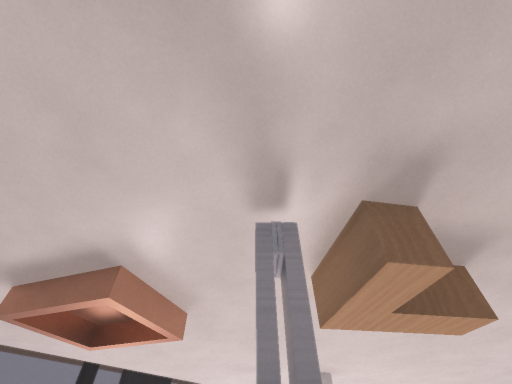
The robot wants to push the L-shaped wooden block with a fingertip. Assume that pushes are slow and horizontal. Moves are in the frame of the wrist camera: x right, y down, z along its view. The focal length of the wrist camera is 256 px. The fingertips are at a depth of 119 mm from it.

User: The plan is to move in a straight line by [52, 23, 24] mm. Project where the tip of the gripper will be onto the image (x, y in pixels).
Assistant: [365, 269]

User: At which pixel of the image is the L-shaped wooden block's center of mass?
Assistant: [390, 285]

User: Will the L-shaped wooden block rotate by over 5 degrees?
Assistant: No.
